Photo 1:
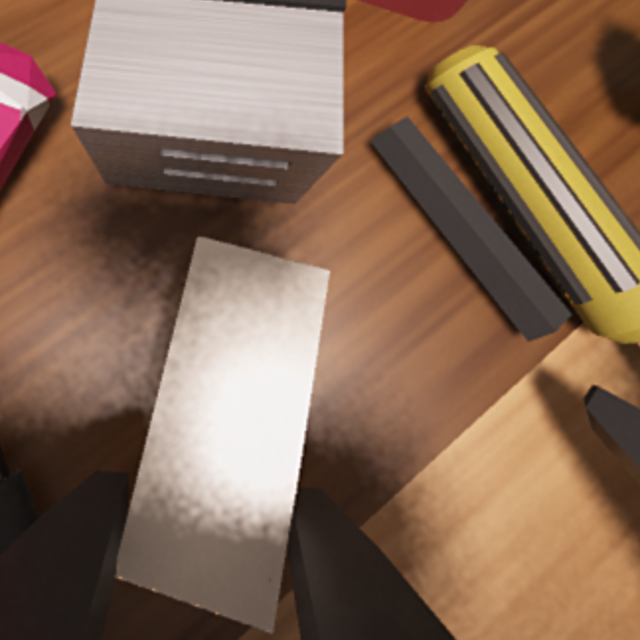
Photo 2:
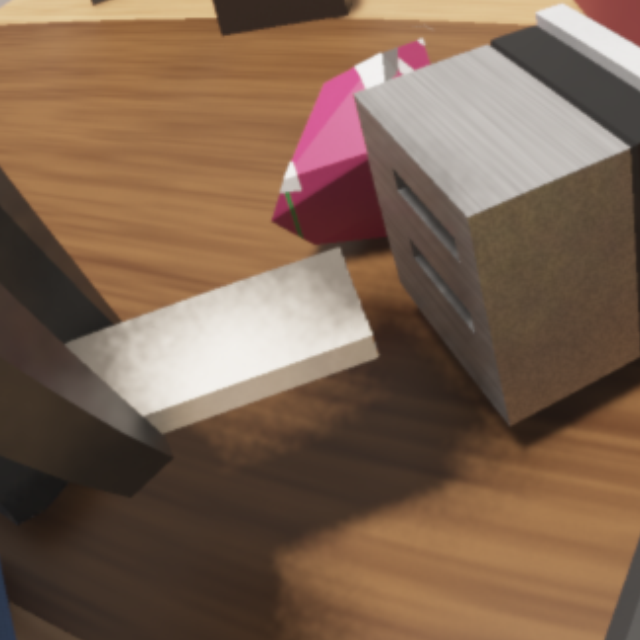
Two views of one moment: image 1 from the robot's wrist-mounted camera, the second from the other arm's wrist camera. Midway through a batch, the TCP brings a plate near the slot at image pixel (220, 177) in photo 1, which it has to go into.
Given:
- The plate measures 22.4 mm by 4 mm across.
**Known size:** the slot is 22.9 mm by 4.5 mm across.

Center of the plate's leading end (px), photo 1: (261, 254)
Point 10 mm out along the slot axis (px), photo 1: (215, 228)
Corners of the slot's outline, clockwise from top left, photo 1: (162, 168), (279, 180), (276, 186), (163, 173)
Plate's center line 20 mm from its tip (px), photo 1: (235, 382)
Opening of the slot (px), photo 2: (440, 283)
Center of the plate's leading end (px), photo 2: (358, 298)
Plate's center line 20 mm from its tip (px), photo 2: (227, 344)
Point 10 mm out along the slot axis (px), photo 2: (384, 308)
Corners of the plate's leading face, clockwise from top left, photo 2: (339, 247), (372, 334), (379, 356), (346, 267)
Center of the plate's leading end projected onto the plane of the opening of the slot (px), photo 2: (450, 257)
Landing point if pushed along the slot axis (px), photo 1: (266, 168)

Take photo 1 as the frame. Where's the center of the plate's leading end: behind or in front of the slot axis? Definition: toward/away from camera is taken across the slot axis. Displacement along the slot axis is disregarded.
In front

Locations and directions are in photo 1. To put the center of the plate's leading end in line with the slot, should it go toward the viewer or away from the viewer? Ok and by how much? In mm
Away, 10.0 mm

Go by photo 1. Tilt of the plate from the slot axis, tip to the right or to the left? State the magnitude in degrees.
Right, 9°

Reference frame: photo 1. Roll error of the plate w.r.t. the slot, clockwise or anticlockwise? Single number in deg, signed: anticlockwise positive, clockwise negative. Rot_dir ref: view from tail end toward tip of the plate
3

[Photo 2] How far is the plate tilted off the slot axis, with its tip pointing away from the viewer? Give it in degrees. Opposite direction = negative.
-7

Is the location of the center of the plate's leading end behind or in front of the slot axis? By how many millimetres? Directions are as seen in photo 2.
In front, 12.8 mm
